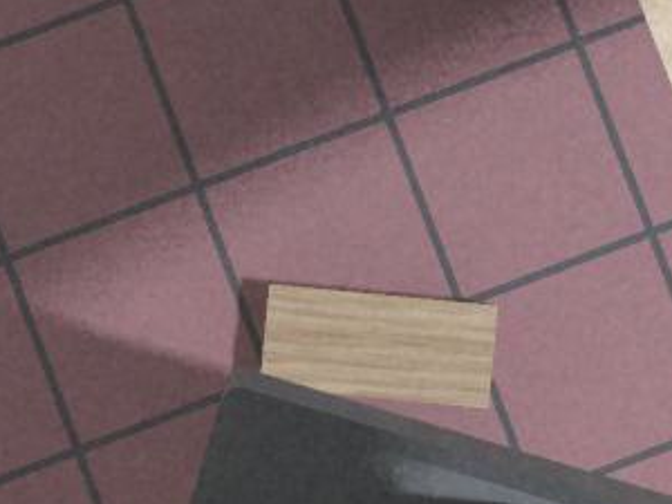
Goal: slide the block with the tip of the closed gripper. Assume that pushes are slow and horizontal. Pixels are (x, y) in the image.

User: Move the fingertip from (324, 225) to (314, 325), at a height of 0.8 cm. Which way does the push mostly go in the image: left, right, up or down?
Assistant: down

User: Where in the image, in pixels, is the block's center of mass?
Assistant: (377, 344)

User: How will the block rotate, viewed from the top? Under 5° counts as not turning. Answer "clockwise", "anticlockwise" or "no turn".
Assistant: anticlockwise
